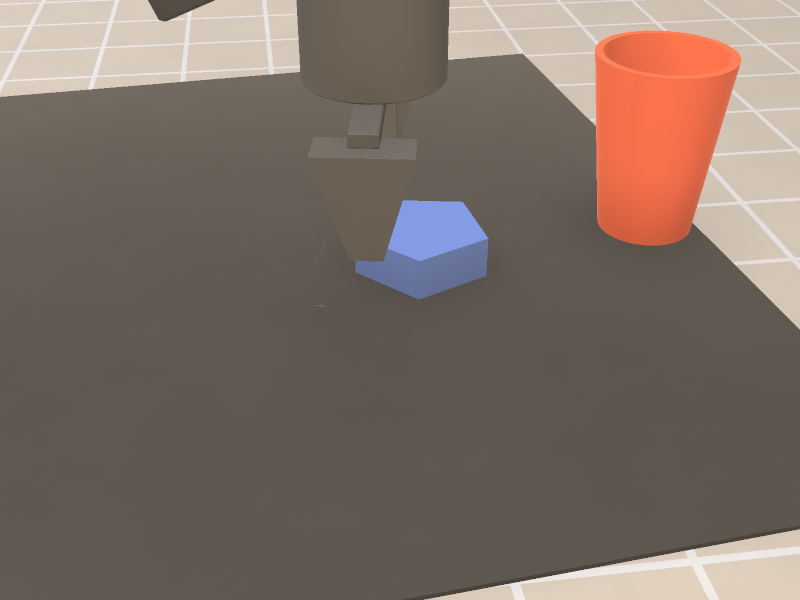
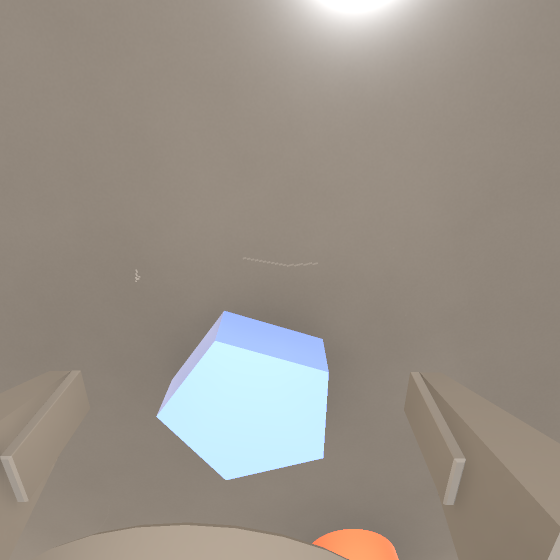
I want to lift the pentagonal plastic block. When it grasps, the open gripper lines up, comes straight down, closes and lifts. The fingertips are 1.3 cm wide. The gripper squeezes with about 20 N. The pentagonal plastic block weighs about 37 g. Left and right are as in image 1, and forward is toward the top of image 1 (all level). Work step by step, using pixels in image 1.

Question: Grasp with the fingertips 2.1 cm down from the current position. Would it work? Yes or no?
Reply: Open fingertips: (369, 296) and (382, 199)
Their height above the table: 0.9 cm
Way in: clear.
The fingers overlap it by 1.0 cm from their tips.
Width at the pads: 4.4 cm
Once gripped, the pads press on it about 20° from head-on.
Weight: about 37 g
Center of mass: (421, 245), 2.0 cm horizontally from the middle of where it's gripped
The pads can hold that.
Answer: Yes
